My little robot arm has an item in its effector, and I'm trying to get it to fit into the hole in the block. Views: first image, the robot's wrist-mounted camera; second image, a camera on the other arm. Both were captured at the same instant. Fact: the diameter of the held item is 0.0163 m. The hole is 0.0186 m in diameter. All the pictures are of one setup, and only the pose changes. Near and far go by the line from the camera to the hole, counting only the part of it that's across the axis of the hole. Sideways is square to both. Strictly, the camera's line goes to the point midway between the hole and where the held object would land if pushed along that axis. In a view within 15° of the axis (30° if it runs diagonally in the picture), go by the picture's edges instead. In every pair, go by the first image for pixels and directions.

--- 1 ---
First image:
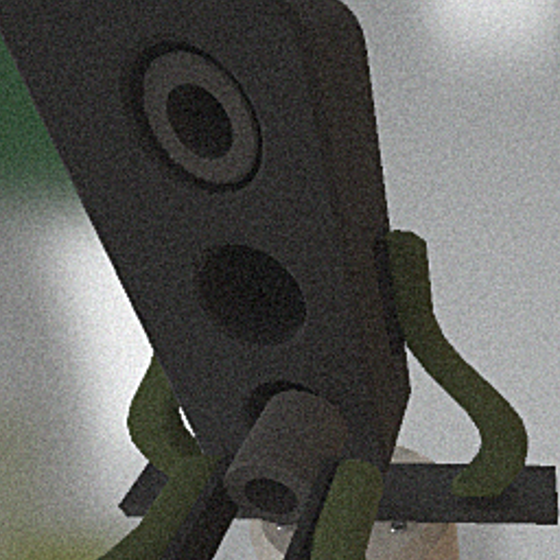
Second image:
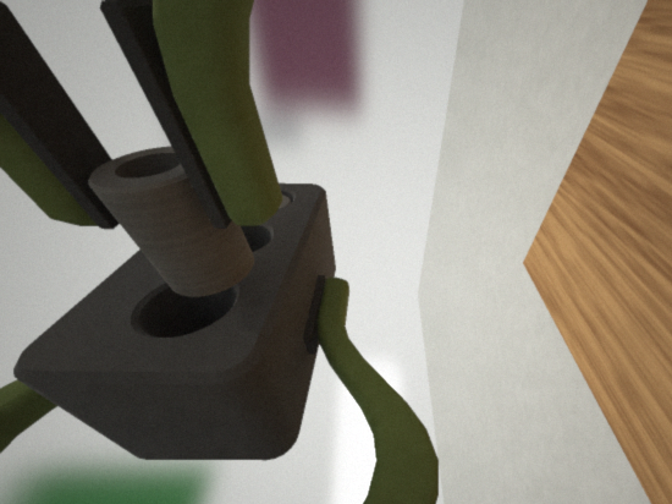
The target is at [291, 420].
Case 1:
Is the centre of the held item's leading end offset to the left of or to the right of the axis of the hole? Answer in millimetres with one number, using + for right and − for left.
3.0
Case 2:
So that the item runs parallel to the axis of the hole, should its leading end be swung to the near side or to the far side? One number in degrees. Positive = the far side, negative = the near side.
5
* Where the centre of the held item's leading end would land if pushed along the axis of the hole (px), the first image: [315, 407]

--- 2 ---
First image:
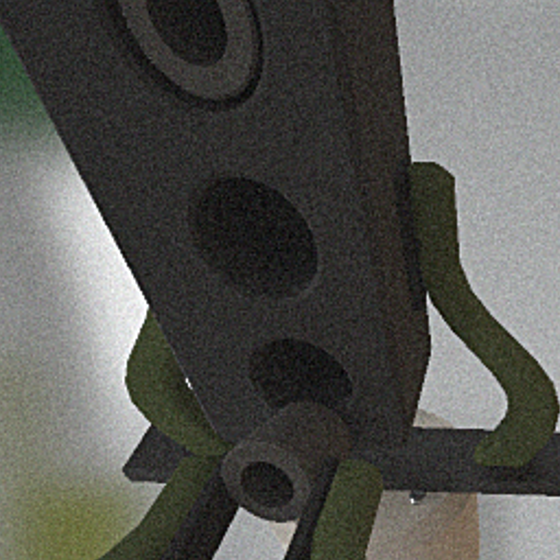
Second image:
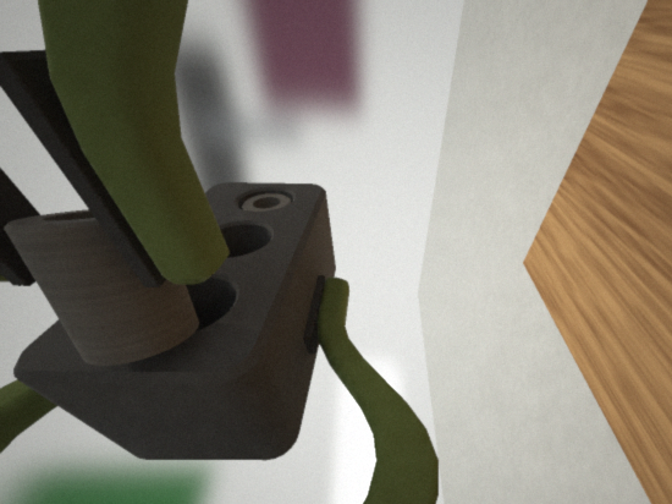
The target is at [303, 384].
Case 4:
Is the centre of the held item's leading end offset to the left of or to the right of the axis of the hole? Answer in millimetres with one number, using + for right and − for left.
6.0
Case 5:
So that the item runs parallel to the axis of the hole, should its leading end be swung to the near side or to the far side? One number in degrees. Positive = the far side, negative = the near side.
-13
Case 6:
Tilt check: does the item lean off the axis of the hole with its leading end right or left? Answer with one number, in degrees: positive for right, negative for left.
11
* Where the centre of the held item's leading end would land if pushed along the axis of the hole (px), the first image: [316, 430]

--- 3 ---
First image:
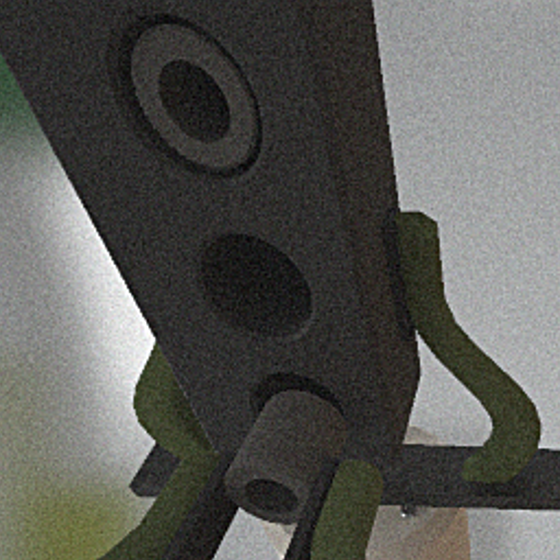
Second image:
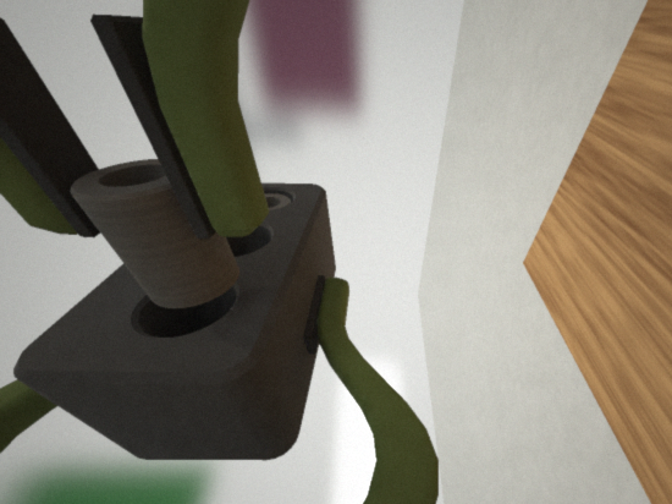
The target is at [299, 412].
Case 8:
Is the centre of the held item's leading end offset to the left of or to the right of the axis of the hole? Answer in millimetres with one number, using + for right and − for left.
2.2
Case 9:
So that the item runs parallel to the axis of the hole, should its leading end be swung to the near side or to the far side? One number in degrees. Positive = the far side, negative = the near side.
1
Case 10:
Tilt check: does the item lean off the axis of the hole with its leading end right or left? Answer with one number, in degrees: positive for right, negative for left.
0
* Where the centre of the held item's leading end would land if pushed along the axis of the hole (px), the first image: [313, 408]

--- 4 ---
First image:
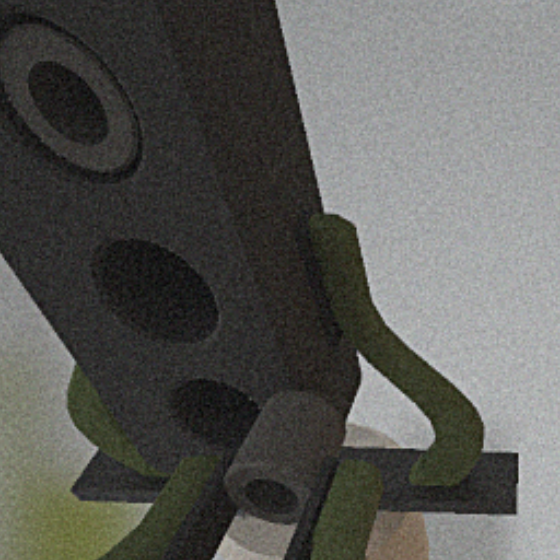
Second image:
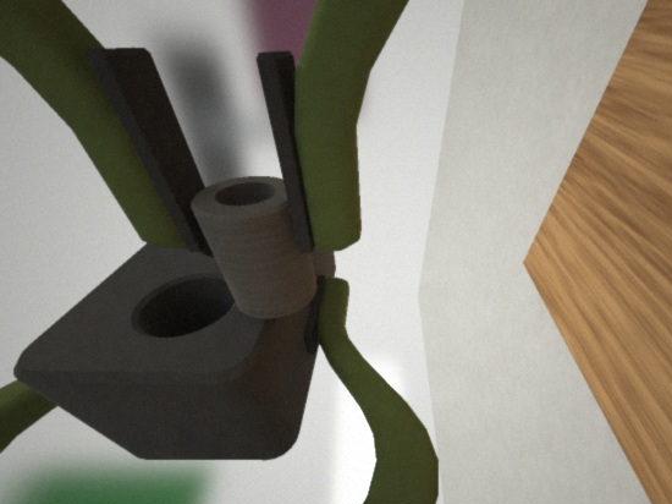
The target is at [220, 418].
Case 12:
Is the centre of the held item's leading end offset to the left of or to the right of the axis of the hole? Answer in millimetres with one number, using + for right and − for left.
14.3
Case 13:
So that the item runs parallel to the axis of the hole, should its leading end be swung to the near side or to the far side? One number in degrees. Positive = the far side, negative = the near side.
0
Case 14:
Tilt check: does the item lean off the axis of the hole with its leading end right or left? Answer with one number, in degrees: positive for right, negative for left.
0
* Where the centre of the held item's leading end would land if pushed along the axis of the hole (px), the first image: [308, 416]

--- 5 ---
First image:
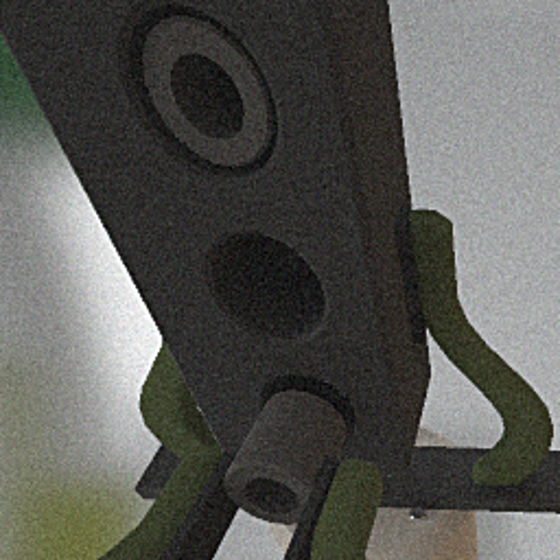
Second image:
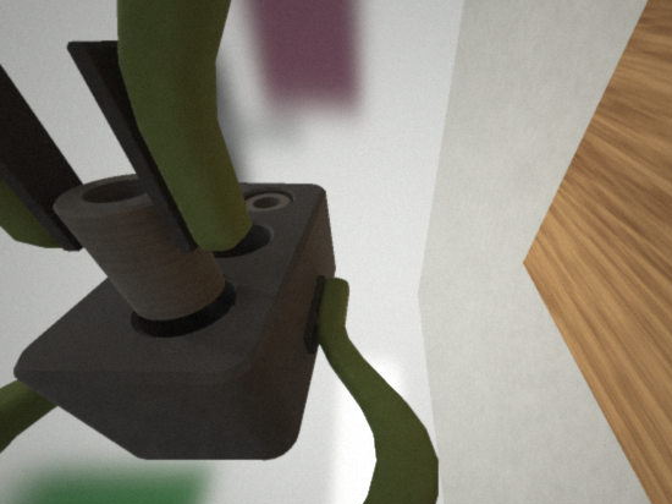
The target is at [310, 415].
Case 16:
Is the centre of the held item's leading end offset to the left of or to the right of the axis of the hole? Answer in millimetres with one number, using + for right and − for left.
0.0
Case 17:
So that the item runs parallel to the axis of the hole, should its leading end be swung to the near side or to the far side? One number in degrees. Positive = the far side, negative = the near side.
0
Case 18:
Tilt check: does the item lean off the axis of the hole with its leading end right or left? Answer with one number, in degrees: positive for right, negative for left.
0
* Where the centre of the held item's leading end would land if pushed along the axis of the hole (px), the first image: [310, 415]

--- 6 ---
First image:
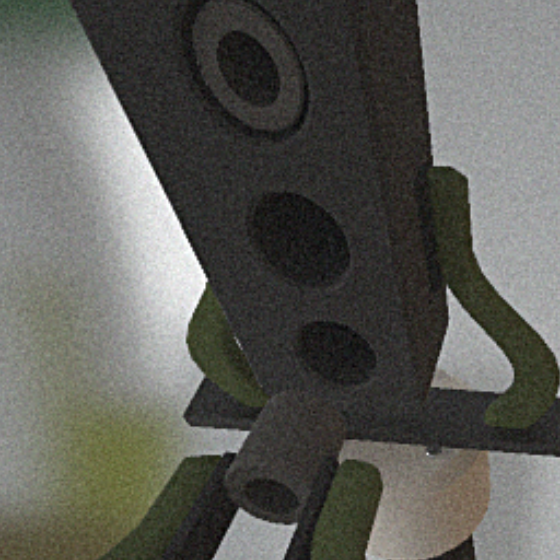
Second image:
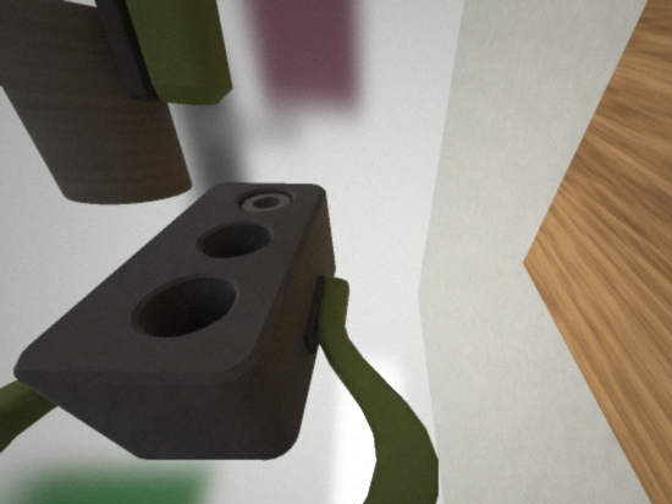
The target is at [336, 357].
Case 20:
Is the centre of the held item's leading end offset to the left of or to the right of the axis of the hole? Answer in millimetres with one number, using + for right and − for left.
0.1
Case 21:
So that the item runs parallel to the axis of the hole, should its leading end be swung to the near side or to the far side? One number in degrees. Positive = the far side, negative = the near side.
-7
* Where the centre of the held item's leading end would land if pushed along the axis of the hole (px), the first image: [339, 352]
